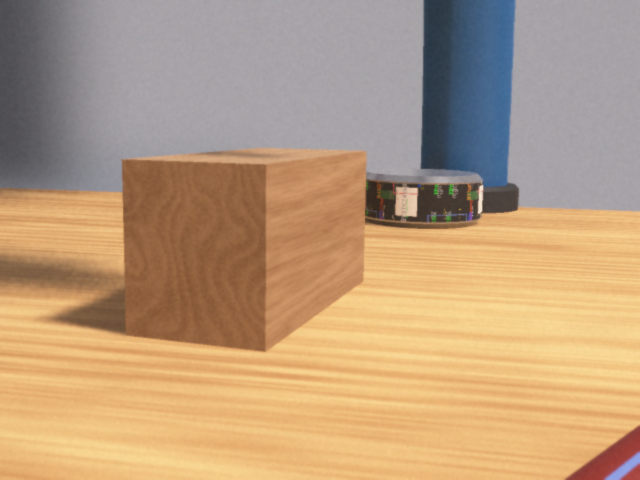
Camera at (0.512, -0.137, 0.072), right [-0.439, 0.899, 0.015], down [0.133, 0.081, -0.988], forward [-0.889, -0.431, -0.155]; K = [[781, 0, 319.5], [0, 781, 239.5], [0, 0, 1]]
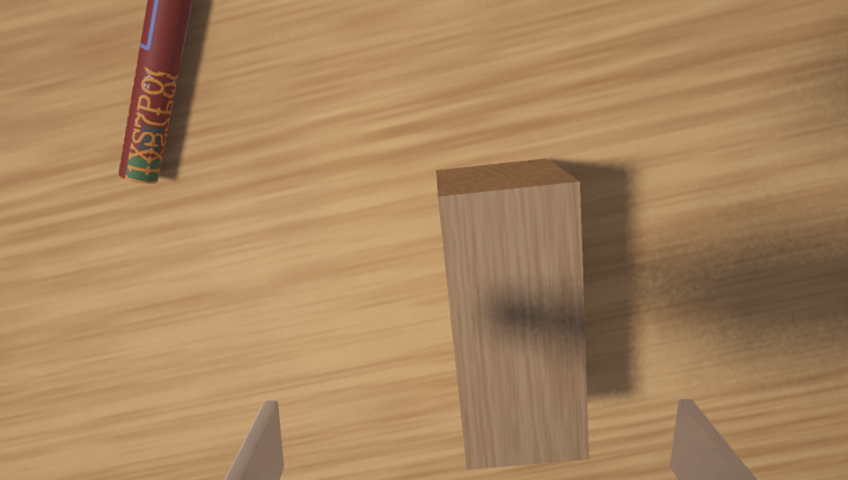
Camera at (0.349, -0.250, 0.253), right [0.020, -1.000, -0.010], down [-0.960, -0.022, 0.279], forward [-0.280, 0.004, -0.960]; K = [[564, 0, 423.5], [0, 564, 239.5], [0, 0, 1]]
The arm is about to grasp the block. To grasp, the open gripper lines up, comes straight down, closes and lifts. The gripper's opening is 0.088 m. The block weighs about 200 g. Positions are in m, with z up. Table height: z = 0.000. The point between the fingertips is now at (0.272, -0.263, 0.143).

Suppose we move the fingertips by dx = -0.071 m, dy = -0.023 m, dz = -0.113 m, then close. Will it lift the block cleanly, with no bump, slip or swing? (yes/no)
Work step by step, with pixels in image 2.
Open fingertips: (402, 418) and (597, 417)
Their height above the table: 0.030 m
Way in: clear.
The fingers overlap it by 0.028 m from their tips.
Width at the pads: 0.049 m
Once gripped, the pads press on it head-on.
Weight: about 200 g
Center of mass: (508, 306), 0.054 m horizontally from the middle of where it's gripped
The pads can hold that.
Answer: yes

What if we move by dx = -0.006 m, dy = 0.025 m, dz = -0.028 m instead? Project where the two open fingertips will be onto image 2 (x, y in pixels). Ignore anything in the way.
(218, 388) and (537, 387)
